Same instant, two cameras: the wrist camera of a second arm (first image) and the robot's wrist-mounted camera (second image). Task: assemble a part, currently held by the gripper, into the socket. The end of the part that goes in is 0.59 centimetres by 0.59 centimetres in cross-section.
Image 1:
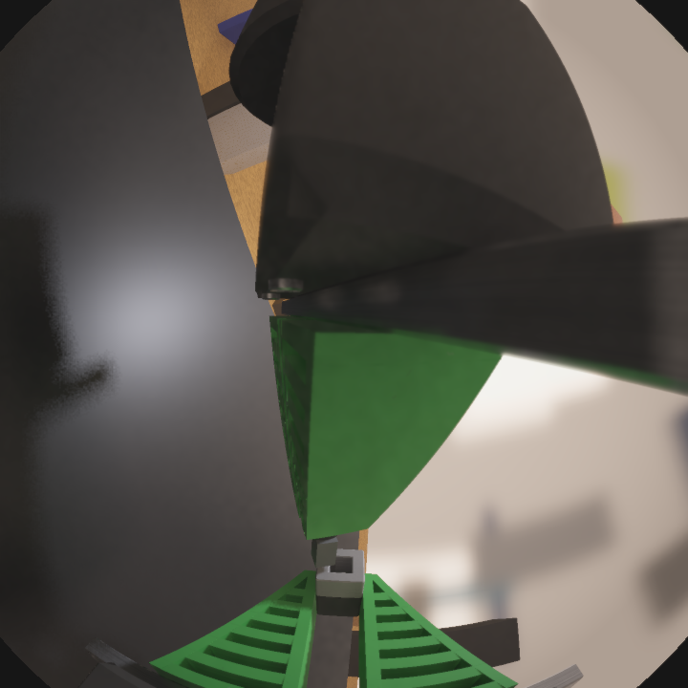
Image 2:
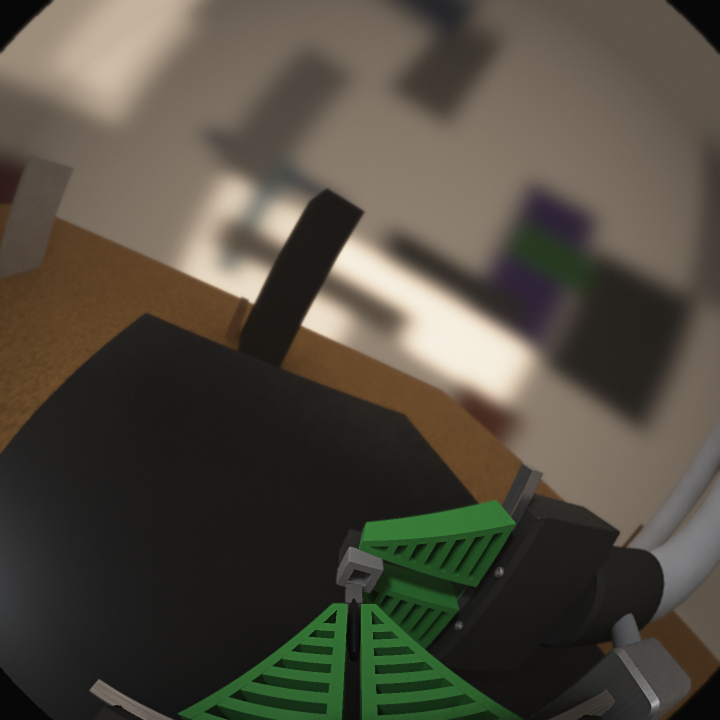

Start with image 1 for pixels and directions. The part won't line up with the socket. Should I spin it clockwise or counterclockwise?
Spin it 20.2° clockwise.

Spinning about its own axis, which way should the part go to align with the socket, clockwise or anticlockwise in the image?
It should go clockwise.

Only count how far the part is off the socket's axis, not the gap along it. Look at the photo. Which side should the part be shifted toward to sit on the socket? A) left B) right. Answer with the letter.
B

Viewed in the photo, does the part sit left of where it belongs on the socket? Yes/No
Yes

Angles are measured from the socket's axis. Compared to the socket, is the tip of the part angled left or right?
Left.

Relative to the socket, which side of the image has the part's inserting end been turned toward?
Left
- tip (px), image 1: [322, 559]
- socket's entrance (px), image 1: [340, 564]
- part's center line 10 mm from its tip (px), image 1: [324, 539]
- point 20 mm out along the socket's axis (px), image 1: [343, 519]
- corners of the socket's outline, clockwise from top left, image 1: [330, 556], [352, 557], [351, 572], [329, 571]
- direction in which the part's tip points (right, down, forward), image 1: [-0.10, 0.99, 0.11]
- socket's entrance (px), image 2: [359, 578]
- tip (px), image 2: [353, 589]
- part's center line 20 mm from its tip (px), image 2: [353, 624]
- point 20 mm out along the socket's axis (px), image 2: [359, 614]
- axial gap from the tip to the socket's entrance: 1.4 mm
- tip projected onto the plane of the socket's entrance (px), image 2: [353, 586]
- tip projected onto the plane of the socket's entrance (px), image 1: [322, 562]
